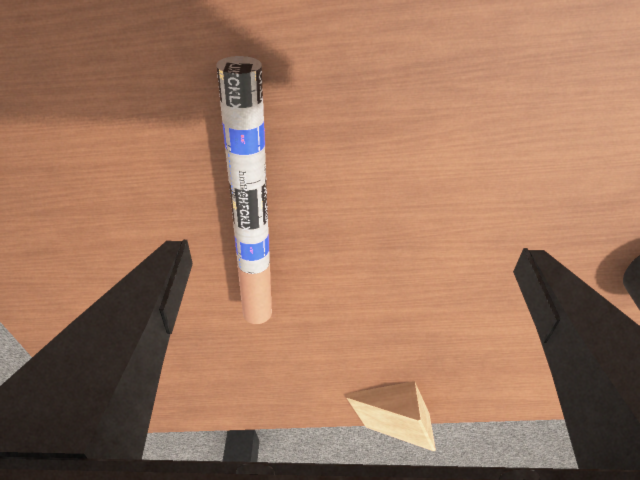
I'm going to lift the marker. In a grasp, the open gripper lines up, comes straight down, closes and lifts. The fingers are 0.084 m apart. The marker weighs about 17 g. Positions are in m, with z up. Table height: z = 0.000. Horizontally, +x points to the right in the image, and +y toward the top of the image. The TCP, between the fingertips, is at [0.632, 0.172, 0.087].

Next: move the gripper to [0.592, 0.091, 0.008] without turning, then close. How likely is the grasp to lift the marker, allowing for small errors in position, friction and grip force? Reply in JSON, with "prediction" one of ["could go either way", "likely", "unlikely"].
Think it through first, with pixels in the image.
Open fingertips: [175, 258] and [343, 262]
Their height above the table: 0.008 m
Way in: clear.
The fingers overlap it by 0.008 m from their tips.
Width at the pads: 0.015 m
Once gripped, the pads press on it about 5° from head-on.
Weight: about 17 g
Center of mass: [250, 216], 0.029 m horizontally from the middle of where it's gripped
The pads can hold that.
Answer: {"prediction": "likely"}

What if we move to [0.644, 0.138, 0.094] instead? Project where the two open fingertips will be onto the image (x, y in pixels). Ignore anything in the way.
[248, 350] and [533, 356]

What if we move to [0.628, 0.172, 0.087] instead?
[174, 251] and [502, 259]

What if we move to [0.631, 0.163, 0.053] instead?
[215, 197] and [475, 204]

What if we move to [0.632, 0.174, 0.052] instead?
[213, 166] and [485, 173]

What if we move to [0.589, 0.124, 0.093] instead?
[80, 372] and [345, 378]

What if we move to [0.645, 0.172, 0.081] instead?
[243, 235] and [557, 242]
